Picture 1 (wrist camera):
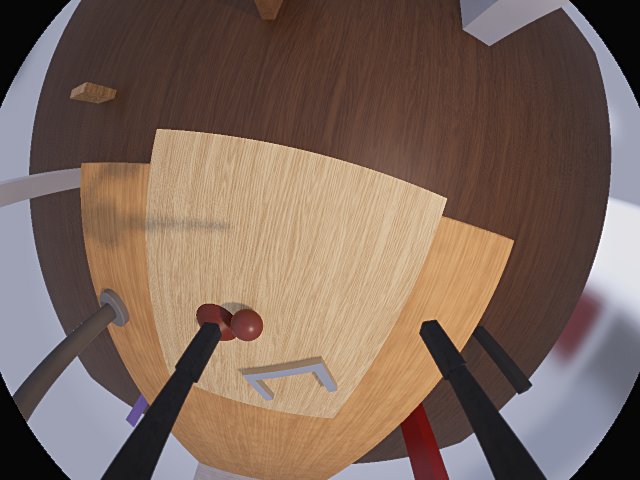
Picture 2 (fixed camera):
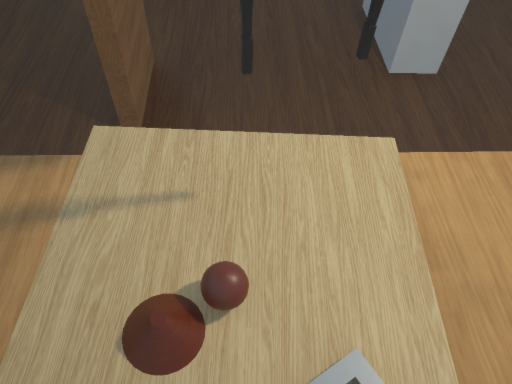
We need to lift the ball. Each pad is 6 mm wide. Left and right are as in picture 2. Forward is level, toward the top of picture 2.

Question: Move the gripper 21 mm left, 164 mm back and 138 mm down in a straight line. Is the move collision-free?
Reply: Yes.
